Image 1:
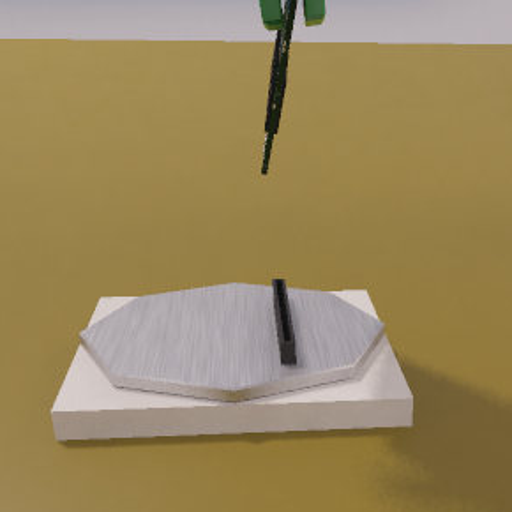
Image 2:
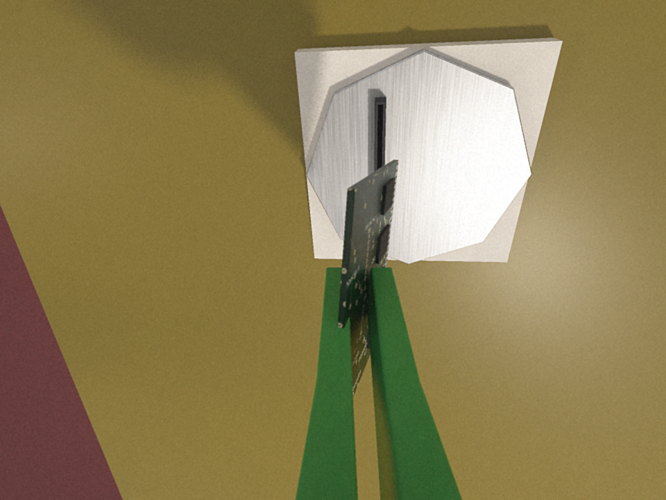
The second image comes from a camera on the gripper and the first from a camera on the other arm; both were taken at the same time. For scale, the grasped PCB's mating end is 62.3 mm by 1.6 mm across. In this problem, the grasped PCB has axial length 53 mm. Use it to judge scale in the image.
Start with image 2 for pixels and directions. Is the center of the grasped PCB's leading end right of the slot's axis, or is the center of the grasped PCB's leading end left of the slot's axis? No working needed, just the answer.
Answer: Right
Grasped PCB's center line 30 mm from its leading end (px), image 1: [287, 21]
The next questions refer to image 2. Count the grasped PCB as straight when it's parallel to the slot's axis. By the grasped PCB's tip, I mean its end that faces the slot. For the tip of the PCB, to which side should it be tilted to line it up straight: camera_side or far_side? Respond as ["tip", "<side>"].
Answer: ["tip", "camera_side"]
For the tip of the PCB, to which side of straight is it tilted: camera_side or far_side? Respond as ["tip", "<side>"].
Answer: ["tip", "far_side"]
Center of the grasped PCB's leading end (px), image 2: [385, 253]
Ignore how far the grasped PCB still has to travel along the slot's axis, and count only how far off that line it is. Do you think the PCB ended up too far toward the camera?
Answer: No
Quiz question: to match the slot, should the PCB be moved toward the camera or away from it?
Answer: Toward it
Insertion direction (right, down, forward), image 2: [0.10, -0.57, 0.81]
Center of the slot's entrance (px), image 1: [282, 307]
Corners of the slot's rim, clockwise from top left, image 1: [275, 280], [281, 279], [291, 340], [284, 340]
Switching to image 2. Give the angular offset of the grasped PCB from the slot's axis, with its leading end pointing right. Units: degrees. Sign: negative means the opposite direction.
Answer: 11
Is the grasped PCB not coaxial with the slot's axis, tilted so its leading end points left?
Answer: No
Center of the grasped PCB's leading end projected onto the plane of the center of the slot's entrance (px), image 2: [385, 185]
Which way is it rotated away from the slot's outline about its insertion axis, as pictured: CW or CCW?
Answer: CW
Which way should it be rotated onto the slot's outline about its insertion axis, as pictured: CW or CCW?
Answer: CCW
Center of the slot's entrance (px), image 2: [379, 177]
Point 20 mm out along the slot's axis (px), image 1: [281, 246]
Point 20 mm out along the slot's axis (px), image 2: [378, 197]
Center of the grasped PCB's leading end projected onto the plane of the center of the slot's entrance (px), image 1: [274, 304]
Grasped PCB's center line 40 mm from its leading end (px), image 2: [355, 305]
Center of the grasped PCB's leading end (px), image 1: [268, 128]
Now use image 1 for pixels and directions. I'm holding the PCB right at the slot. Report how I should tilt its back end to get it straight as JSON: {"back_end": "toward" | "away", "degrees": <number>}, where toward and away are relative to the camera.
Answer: {"back_end": "away", "degrees": 15}
